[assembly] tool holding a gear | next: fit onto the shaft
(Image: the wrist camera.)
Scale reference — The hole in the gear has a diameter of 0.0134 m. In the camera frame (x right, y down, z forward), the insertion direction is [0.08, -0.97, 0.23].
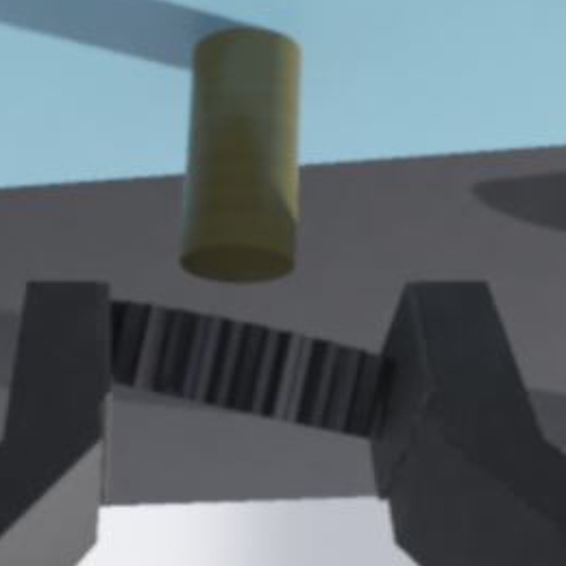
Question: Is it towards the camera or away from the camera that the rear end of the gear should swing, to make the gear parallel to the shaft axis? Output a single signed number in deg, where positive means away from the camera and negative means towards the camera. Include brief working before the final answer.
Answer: If it were straight, the gear would be seen about 73° from end-on
It's seen about 87° from end-on
Its rear end leans 87 - 73 = 14° away from the camera, so its leading end points towards the camera
Final answer: -14

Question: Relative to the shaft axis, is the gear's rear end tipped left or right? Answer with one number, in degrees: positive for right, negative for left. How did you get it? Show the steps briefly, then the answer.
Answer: Leading end at (251, 331)
10 mm back along its center line: (232, 415)
If it were straight, that would be at (247, 415)
The difference has a component of 15.0 px left
At about 8.76 px/mm, that's 15.0 / 8.76 = 1.7 mm
Its rear end leans asin(1.7 / 10) = 10° that way, so its leading end points right
Final answer: -10

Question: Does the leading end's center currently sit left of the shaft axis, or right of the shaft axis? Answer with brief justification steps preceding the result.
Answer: Leading end at (251, 331), shaft at (236, 265)
Gap along the axis ≈ 6.9 mm
Pushed straight on, it lands at (254, 275)
Its miss has a component of 17.6 px right
Scale that way ≈ 8.69 px/mm
Offset = 17.6 / 8.69 = 2.0 mm
Final answer: Right

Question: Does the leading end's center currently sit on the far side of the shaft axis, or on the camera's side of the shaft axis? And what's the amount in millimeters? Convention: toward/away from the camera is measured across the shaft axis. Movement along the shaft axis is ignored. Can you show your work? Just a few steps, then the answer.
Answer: Leading end at (251, 331), shaft at (236, 265)
Gap along the axis ≈ 6.9 mm
Pushed straight on, it lands at (254, 275)
Its miss has a component of 9.2 px away from the camera
Scale that way ≈ 2.87 px/mm
Offset = 9.2 / 2.87 = 3.2 mm
Final answer: 3.2 mm to the far side

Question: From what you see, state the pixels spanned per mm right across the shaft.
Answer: 8.8

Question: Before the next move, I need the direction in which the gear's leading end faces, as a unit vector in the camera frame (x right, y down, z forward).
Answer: [0.22, -0.98, -0.02]

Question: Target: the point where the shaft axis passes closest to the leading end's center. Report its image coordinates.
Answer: (234, 323)
